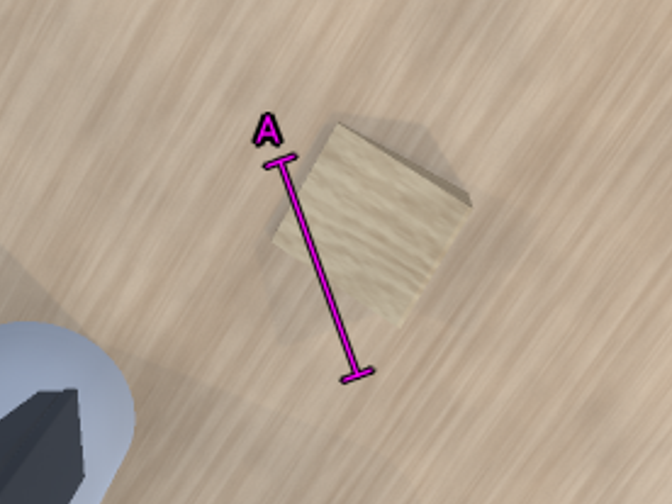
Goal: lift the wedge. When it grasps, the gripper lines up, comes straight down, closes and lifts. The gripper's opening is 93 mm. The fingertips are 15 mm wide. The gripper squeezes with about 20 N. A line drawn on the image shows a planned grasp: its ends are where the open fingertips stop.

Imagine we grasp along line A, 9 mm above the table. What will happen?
It slips out of the fingers as they lift.
